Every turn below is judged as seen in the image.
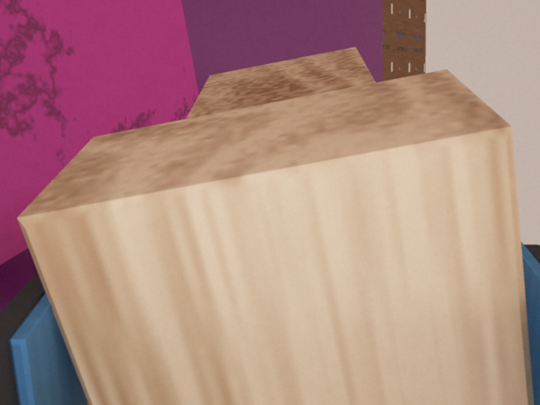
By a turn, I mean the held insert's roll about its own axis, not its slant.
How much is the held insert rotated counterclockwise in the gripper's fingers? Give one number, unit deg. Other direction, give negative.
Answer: +11.1

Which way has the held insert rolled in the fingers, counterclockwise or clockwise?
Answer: counterclockwise
